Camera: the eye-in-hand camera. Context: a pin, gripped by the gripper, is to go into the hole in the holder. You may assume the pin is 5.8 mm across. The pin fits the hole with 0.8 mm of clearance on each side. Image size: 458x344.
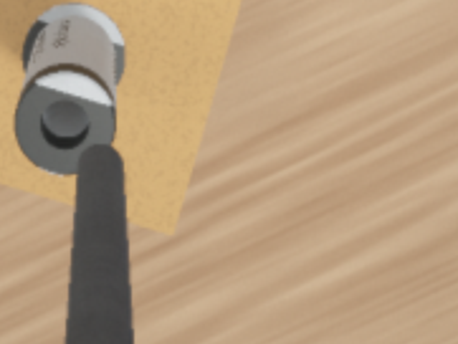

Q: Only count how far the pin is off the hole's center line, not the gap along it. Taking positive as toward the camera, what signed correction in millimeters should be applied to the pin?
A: -4.0 mm
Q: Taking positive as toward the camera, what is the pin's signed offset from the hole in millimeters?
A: +4.0 mm
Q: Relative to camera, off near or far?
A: Near
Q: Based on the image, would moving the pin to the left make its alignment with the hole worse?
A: No
